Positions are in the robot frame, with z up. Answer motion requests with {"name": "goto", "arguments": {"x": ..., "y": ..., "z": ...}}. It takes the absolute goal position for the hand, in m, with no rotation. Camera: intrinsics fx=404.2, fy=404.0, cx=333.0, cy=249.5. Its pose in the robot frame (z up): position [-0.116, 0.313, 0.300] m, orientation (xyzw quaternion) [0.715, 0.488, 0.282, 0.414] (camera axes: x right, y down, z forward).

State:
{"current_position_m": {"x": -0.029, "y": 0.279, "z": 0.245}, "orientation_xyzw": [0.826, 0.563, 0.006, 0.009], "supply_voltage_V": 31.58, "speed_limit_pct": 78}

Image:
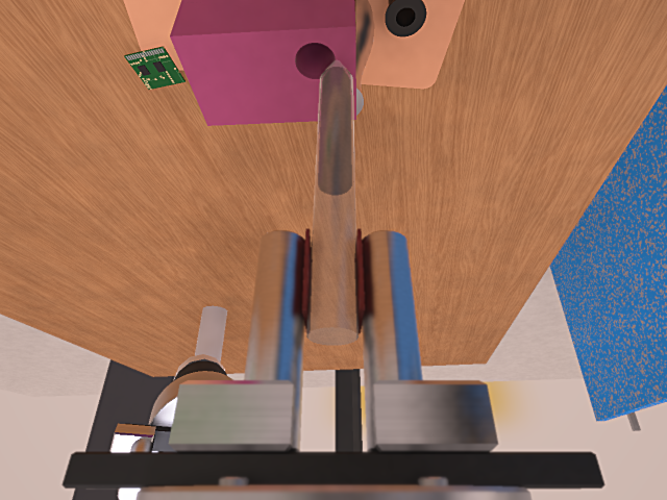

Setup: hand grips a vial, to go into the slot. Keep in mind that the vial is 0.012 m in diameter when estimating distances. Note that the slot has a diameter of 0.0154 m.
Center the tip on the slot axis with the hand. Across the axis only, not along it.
{"name": "goto", "arguments": {"x": -0.031, "y": 0.271, "z": 0.245}}

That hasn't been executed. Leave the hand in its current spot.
{"name": "goto", "arguments": {"x": -0.029, "y": 0.279, "z": 0.245}}
